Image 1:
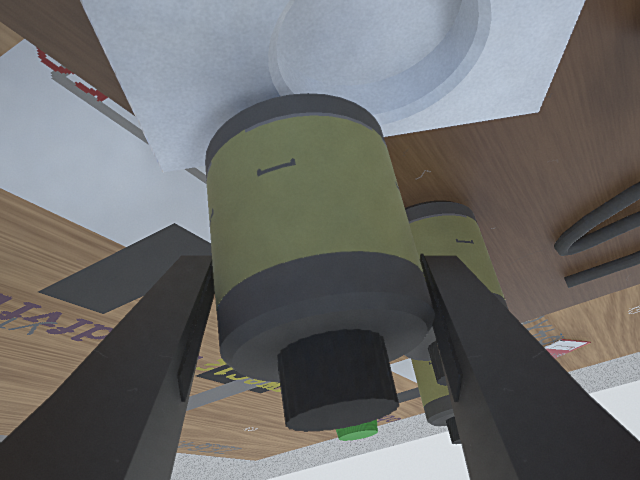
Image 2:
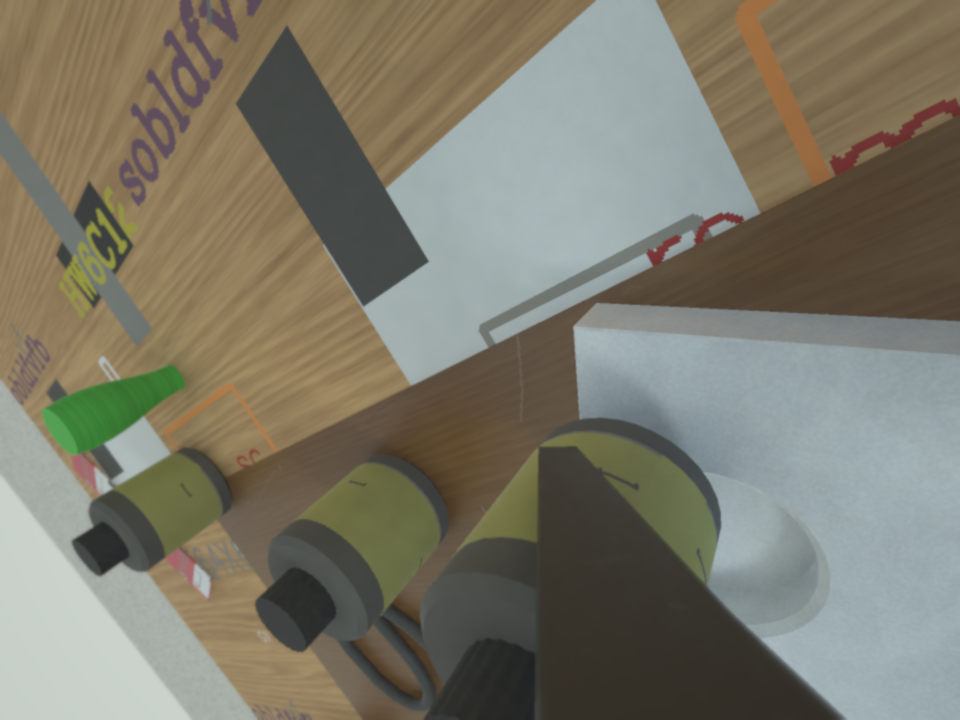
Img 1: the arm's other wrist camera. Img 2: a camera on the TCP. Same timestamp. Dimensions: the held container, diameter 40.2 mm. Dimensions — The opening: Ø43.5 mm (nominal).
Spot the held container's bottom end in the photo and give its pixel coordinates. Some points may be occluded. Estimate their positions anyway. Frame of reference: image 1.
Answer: (294, 152)
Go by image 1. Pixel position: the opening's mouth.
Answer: (379, 51)
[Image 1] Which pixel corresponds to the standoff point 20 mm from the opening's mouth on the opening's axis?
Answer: (402, 121)
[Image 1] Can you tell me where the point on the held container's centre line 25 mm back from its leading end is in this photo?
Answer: (312, 247)
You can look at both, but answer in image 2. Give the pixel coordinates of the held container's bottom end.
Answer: (621, 495)
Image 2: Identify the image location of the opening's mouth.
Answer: (707, 557)
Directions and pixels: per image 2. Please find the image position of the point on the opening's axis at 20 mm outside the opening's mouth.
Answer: (689, 627)
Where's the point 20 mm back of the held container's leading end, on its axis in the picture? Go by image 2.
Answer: (588, 560)
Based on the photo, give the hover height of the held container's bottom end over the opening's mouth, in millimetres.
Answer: 10.1 mm
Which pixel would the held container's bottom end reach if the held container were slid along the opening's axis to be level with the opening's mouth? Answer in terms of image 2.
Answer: (634, 468)
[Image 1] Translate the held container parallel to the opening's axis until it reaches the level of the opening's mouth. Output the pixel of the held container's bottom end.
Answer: (288, 118)
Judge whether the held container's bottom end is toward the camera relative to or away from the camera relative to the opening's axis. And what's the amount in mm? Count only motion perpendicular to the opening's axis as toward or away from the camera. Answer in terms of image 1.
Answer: away, 13.0 mm
